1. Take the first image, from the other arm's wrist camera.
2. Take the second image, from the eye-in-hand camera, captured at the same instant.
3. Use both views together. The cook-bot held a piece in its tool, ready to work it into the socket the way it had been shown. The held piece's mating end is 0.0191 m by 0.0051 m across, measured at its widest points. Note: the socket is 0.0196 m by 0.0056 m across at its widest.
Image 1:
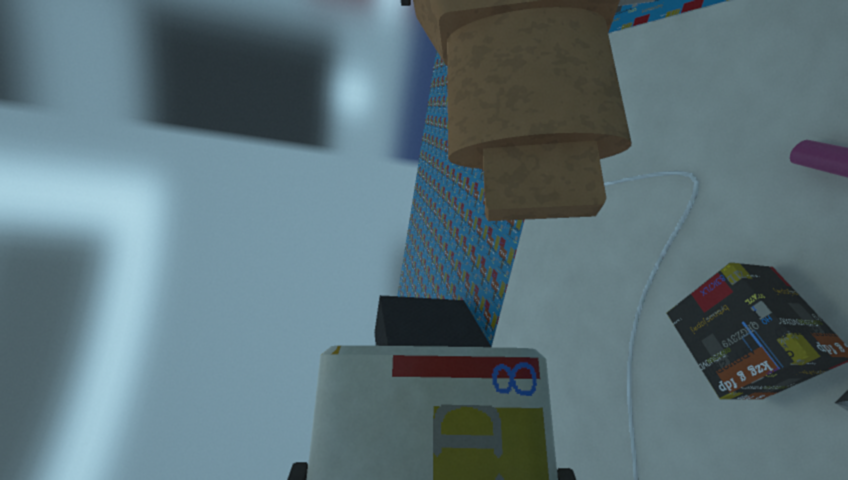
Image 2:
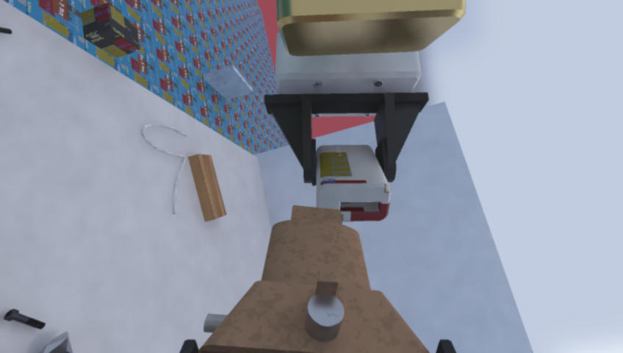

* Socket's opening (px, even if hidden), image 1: (413, 351)
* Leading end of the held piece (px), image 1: (543, 213)
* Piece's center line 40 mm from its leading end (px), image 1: (524, 36)
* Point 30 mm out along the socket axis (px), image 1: (416, 204)
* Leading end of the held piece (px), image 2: (315, 212)
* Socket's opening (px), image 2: (360, 207)
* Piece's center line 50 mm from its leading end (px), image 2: (316, 336)
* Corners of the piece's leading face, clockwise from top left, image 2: (293, 205), (339, 209), (337, 219), (292, 214)
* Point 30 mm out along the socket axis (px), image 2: (371, 251)
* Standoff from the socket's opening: 21.8 mm
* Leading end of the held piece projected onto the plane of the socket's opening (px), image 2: (315, 184)
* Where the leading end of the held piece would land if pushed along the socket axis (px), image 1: (557, 347)

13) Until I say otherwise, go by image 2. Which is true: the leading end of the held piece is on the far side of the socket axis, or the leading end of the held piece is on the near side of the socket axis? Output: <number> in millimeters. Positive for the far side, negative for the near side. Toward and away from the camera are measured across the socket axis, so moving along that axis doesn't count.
-16.7

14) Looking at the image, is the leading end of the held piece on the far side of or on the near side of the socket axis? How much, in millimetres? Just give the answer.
Near side, 16.7 mm

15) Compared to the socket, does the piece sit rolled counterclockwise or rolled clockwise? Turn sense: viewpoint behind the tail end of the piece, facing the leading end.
Clockwise

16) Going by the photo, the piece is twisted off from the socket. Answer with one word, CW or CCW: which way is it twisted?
CW

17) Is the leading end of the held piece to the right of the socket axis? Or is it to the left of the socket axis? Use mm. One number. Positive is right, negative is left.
-19.7

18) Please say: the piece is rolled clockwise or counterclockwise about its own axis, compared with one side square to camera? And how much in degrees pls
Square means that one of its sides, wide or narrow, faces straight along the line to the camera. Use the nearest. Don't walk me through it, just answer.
Clockwise, 7 degrees

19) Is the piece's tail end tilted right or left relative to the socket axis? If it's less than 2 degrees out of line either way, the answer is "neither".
neither

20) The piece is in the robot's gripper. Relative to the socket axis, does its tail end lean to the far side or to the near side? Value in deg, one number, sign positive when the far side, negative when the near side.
0

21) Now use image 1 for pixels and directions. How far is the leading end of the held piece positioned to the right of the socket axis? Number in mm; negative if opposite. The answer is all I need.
23.4

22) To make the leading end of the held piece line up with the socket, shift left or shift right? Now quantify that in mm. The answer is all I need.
Left, 23.4 mm
